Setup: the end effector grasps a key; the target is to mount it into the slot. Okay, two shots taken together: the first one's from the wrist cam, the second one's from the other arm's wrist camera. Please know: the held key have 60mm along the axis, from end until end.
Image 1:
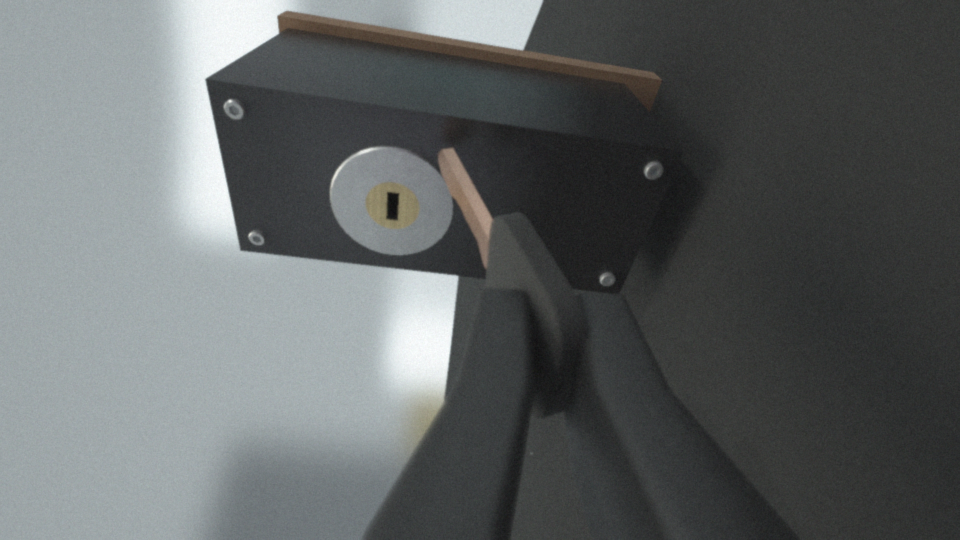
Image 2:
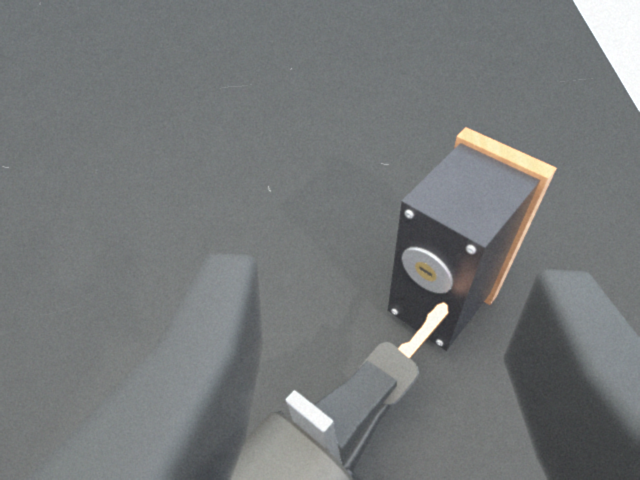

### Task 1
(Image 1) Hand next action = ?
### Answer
Swing the key's back end 19.8 degrees to the left and 2.9 degrees toward the viewer, pivoting on its tip. Twist it 7.4 degrees clockwise, as seen from its back end. Move the key 9.2 mm to the left and 18.1 mm away from the viewer. Then push it straight in.
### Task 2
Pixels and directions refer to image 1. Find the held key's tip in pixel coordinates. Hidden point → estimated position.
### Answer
(443, 156)
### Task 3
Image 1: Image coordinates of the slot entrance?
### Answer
(392, 206)
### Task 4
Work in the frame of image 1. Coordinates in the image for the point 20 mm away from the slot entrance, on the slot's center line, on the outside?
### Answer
(379, 253)
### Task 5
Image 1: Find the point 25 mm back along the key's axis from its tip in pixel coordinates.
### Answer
(479, 226)
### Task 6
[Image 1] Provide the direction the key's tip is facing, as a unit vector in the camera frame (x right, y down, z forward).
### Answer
[-0.32, -0.69, 0.65]
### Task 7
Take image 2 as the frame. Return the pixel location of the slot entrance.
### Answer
(425, 271)
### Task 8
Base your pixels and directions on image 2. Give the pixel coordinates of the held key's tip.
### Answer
(445, 305)
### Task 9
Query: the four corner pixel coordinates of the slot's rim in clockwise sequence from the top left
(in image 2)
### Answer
(419, 266), (432, 274), (431, 277), (419, 269)
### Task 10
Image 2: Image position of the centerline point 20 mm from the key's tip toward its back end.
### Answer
(421, 333)
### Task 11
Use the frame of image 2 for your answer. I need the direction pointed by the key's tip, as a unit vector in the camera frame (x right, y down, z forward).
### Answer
[0.67, -0.73, 0.11]
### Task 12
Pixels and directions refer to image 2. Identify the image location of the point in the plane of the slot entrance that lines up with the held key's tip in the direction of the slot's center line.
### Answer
(449, 300)
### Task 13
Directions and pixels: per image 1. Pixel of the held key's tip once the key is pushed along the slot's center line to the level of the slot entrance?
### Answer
(444, 149)
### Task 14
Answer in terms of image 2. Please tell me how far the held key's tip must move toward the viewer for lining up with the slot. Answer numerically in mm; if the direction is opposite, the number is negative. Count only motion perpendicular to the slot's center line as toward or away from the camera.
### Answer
7.1
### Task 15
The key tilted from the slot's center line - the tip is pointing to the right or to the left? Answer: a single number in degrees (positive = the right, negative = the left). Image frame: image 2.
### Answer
0.5
